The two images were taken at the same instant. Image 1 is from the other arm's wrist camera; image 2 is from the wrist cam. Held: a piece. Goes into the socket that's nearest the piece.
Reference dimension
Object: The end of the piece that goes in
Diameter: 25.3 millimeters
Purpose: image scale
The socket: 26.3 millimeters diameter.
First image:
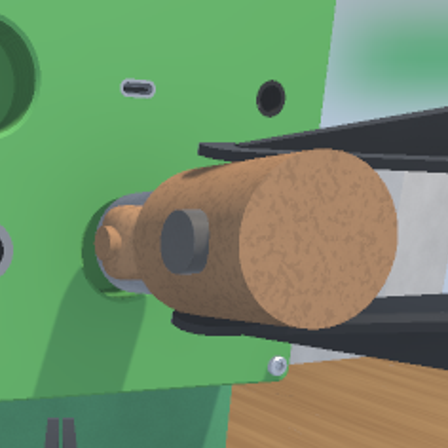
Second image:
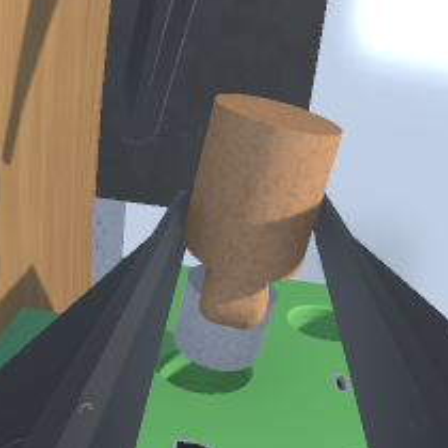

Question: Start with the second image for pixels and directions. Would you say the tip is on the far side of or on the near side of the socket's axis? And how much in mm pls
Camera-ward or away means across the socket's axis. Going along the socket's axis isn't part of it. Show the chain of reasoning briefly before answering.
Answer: The second image: tip at (216, 345), socket at (204, 366)
The first image: tip at (135, 243), socket at (128, 250)
Let g be the gap along the axis, d the offset away from the second image's camera, and s the offset to the right in the second image
s ≈ 2.5 mm
In the second image it looks 6.4 mm out along the axis: 0.85 g + 0.52 d = 6.4
In the first image it looks 1.5 mm out along the axis: 0.45 g - 0.87 d - 0.19 s = 1.5
Solving: g = 6.8 mm, d = 1.2 mm
Answer: far side, 1.2 mm
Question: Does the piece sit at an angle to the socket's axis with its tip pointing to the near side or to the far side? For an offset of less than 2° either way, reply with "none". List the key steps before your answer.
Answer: If it were straight, the piece would be seen about 61° from end-on
It's seen about 58° from end-on
Its back end leans 61 - 58 = 3° to the near side, so its tip points to the far side
Answer: far side
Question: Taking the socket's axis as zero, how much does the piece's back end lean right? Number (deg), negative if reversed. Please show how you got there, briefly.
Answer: Tip at (216, 345)
50 mm back along its center line: (260, 183)
If it were straight, that would be at (240, 177)
The difference has a component of 20.4 px right
At about 3.88 px/mm, that's 20.4 / 3.88 = 5.3 mm
Its back end leans asin(5.3 / 50) = 6° that way, so its tip points left
Answer: 6
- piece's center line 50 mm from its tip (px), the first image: (257, 242)
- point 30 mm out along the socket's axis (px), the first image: (183, 264)
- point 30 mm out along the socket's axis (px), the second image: (217, 272)
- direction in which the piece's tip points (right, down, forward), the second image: [-0.25, 0.92, 0.31]
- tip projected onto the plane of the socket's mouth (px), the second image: (213, 365)
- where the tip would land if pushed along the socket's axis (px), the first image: (124, 241)
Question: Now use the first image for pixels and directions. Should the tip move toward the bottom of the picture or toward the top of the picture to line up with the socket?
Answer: down
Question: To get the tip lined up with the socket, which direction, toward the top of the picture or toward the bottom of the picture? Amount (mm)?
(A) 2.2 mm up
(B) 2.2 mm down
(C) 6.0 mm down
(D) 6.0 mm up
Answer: B
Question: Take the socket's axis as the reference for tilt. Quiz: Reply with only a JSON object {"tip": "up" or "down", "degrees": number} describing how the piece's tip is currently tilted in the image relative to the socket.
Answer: {"tip": "down", "degrees": 7}
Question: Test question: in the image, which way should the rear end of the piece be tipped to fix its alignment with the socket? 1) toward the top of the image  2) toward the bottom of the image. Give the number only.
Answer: 2
